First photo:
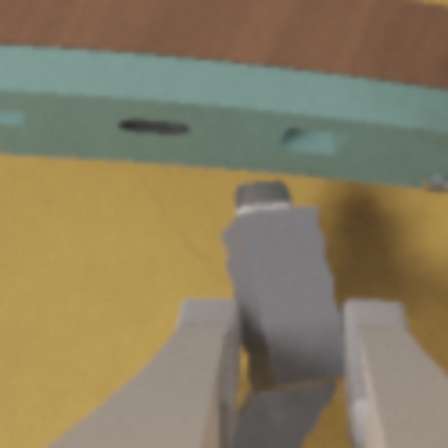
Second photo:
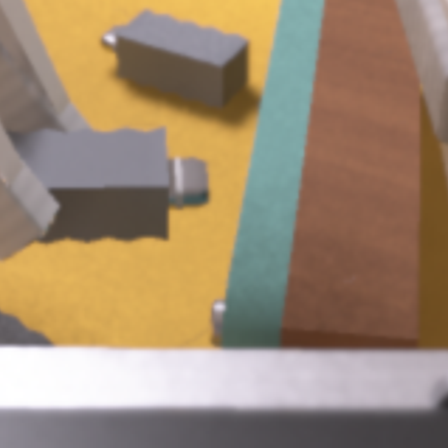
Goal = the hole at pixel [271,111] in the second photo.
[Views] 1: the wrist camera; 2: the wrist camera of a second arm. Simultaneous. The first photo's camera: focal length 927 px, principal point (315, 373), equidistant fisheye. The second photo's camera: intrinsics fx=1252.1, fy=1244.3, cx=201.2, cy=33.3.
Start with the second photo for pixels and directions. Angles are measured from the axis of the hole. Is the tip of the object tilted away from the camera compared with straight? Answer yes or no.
yes
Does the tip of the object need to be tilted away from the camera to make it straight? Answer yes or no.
no
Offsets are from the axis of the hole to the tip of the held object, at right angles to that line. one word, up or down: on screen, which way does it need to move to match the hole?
up
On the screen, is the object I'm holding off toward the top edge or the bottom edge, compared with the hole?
bottom
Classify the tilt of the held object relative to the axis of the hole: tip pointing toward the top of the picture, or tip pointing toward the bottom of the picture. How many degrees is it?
up, 5 degrees
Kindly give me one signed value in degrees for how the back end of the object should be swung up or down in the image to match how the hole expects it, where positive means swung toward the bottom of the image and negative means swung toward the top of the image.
-5°
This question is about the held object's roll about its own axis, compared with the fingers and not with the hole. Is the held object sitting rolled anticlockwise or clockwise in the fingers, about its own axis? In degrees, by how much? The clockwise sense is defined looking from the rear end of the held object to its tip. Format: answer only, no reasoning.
clockwise, 19 degrees
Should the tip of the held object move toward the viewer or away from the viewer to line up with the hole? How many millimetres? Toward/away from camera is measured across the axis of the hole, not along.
away, 12.2 mm
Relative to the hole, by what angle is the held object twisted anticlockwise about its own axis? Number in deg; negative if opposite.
-5
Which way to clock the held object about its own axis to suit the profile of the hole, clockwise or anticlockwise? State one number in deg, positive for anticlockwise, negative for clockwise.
5
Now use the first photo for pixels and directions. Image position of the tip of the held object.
(260, 184)
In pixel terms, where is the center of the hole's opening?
(154, 127)
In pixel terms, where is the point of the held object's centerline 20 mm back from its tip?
(286, 314)
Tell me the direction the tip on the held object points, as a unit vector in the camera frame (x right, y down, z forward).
[-0.20, -0.98, 0.09]
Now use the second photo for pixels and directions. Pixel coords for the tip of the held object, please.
(207, 182)
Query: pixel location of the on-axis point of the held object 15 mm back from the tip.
(98, 185)
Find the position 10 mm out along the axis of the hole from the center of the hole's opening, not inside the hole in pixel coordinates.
(204, 107)
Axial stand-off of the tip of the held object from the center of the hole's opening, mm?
7.2 mm
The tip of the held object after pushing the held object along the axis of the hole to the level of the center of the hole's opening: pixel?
(259, 186)
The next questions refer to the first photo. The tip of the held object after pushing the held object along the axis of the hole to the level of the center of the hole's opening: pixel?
(261, 139)
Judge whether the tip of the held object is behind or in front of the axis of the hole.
behind
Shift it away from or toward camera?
Toward
